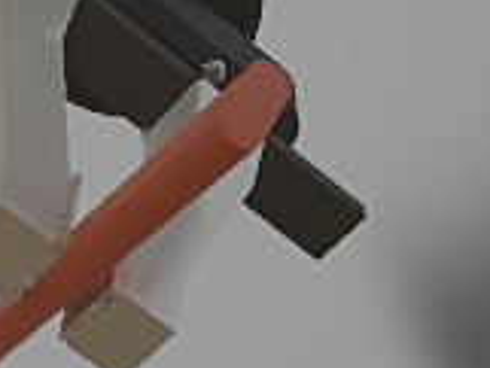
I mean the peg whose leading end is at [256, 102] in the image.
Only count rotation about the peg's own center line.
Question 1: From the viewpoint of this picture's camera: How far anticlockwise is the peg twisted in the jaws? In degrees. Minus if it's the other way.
-10

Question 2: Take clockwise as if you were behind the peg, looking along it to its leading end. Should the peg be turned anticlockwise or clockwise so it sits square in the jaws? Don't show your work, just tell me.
clockwise
